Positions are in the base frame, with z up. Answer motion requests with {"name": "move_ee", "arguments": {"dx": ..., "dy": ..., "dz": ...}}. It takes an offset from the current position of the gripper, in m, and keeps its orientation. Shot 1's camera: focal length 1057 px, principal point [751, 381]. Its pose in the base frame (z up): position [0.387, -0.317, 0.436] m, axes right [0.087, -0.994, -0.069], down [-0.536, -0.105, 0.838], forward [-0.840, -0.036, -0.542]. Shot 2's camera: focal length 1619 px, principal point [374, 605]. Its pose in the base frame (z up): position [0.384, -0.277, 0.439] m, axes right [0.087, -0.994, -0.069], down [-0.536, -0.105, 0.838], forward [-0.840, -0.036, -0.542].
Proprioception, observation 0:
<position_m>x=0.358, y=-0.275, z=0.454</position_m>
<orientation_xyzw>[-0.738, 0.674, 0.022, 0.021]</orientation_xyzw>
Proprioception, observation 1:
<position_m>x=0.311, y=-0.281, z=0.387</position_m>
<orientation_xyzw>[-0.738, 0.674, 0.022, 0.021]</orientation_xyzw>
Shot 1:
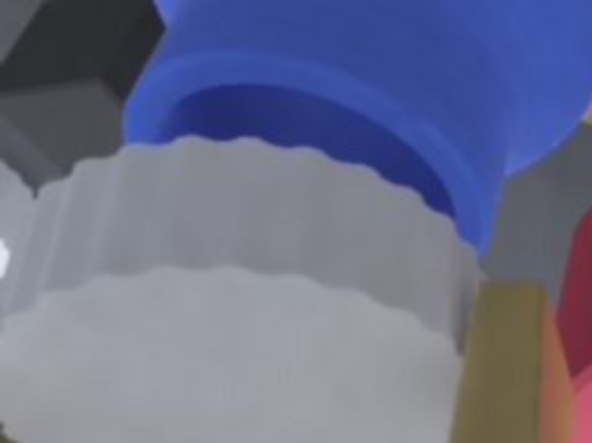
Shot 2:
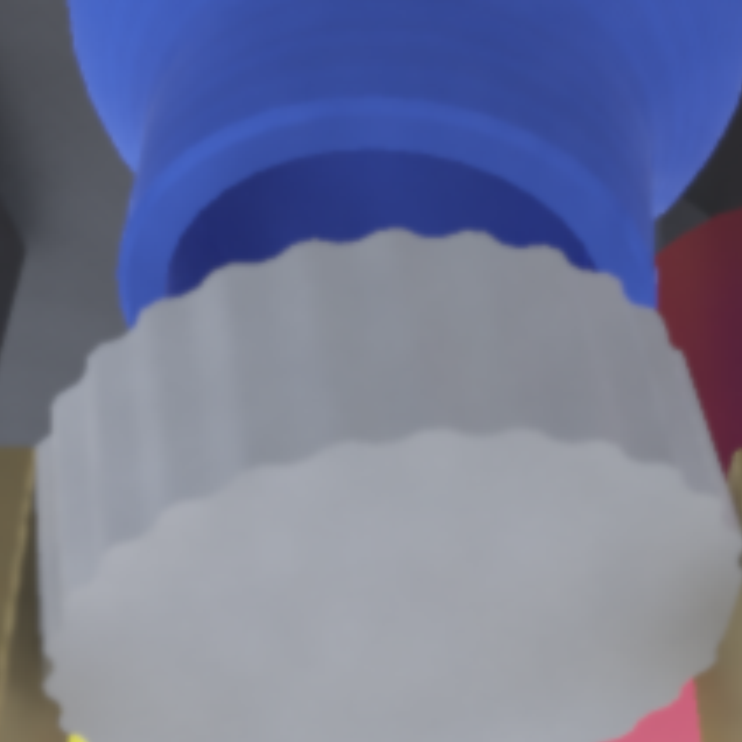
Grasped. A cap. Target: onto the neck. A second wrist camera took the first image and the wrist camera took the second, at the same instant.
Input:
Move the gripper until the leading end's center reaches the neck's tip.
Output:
{"name": "move_ee", "arguments": {"dx": 0.000, "dy": 0.000, "dz": -0.011}}
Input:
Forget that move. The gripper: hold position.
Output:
{"name": "move_ee", "arguments": {"dx": 0.000, "dy": 0.000, "dz": 0.000}}
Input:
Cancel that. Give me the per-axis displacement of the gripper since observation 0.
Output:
x=-0.047, y=-0.006, z=-0.067
